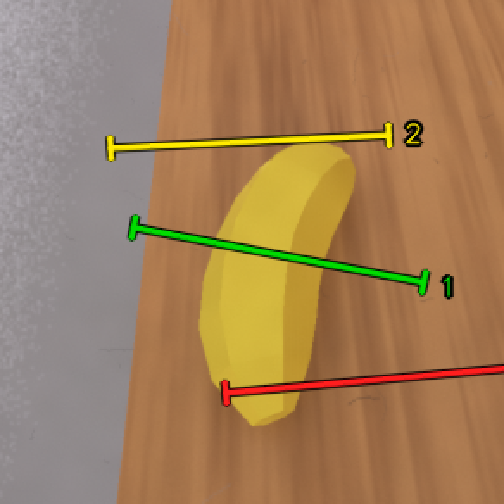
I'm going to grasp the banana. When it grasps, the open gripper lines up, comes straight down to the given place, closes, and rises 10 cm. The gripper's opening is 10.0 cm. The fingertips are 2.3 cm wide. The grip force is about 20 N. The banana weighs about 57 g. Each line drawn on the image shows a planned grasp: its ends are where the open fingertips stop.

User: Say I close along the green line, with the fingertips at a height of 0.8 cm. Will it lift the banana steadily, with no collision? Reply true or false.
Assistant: true
